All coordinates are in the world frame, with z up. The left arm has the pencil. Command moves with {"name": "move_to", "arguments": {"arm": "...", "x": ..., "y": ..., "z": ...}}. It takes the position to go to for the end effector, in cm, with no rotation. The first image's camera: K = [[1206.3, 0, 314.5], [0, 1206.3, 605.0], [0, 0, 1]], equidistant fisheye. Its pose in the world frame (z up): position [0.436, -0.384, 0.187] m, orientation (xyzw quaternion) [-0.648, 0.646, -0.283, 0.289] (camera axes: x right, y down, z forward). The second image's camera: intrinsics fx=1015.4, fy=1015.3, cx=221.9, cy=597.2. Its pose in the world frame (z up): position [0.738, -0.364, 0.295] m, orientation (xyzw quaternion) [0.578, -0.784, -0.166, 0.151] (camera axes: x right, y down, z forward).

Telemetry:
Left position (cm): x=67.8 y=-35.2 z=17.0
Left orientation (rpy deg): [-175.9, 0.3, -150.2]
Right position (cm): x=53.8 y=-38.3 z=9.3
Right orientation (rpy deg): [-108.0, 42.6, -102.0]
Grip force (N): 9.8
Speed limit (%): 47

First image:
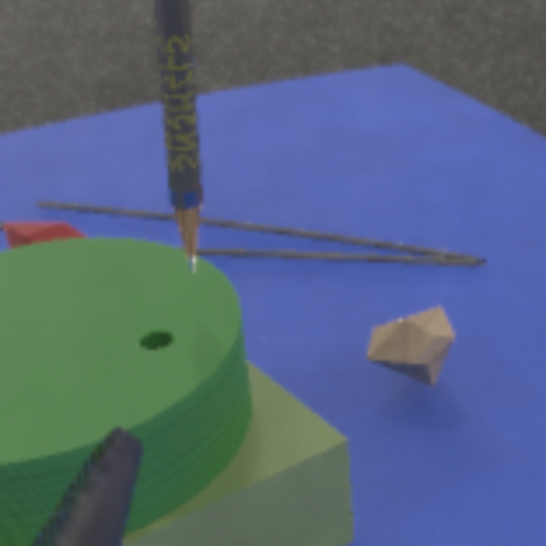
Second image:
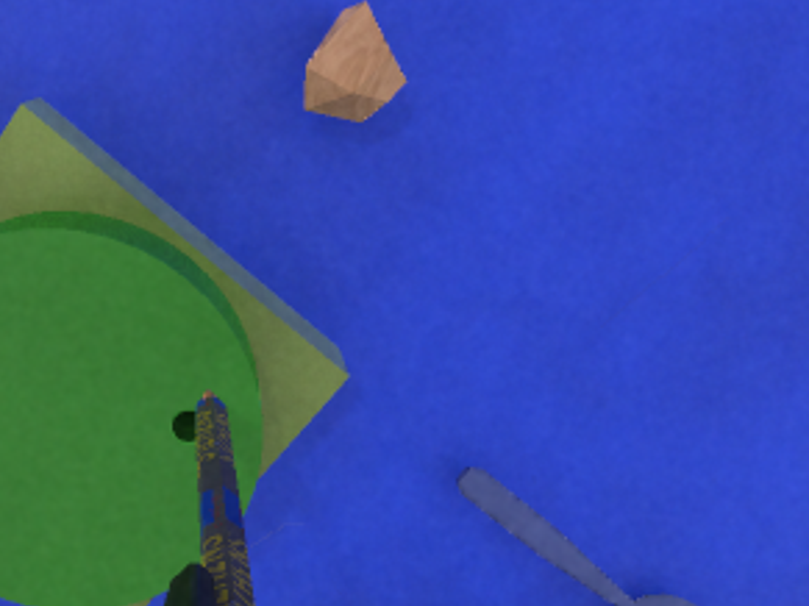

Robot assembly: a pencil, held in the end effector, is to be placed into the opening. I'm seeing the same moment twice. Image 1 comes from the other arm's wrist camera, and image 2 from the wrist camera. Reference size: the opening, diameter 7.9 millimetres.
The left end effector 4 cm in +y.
{"name": "move_to", "arguments": {"arm": "left", "x": 67.8, "y": -31.2, "z": 17.0}}
